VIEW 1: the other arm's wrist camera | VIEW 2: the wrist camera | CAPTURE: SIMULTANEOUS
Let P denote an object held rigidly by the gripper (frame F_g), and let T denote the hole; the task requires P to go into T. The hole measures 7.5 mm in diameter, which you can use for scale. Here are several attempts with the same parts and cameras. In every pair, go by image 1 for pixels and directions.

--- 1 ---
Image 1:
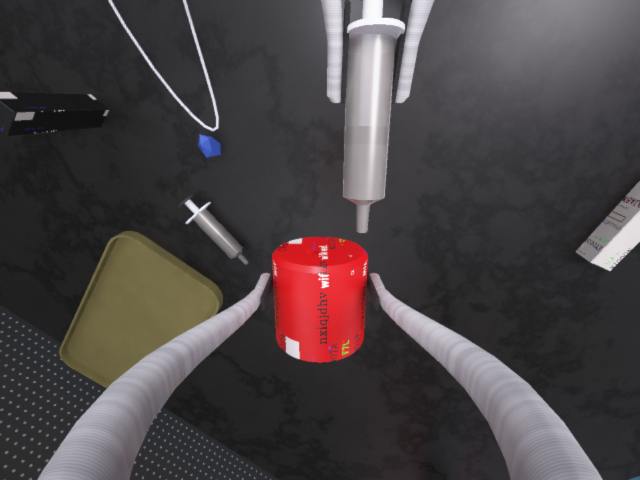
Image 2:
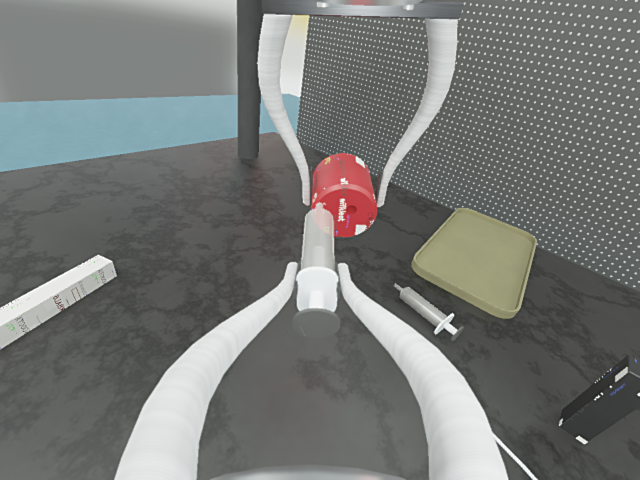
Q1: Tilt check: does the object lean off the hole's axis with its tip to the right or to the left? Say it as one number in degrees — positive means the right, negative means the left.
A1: 0

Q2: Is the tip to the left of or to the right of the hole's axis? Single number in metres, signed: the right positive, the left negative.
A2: 0.022

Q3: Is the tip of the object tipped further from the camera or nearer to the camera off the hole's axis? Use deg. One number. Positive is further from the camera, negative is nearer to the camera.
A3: 0
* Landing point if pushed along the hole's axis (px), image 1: (360,262)
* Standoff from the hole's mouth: 0.013 m

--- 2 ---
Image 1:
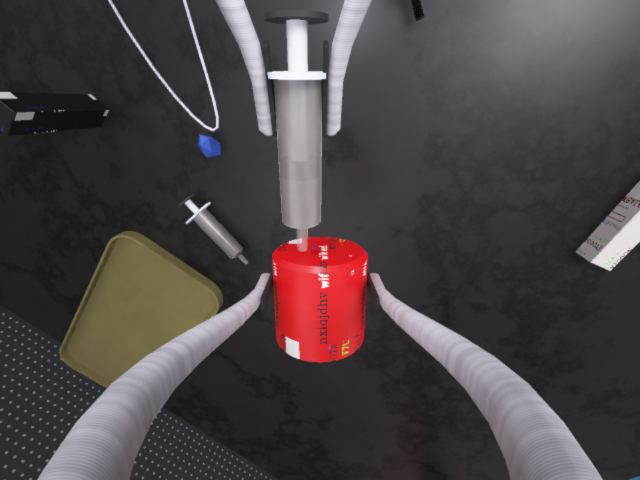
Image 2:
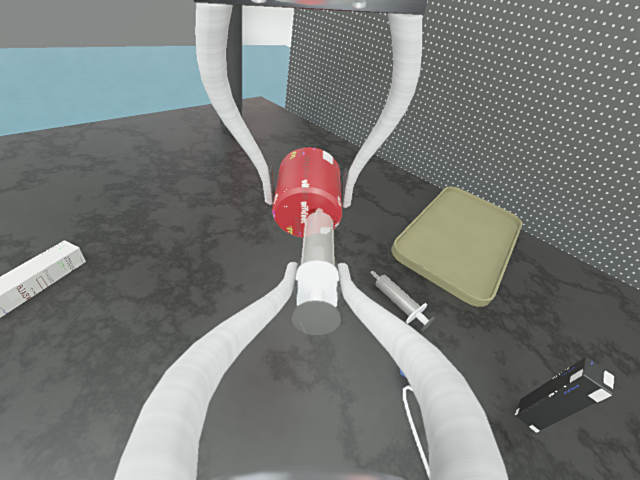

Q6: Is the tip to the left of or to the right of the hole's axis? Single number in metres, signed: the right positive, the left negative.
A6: -0.003

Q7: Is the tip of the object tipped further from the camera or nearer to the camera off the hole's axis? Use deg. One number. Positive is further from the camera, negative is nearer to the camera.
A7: 12
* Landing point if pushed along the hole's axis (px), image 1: (302,255)
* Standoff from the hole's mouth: 0.003 m
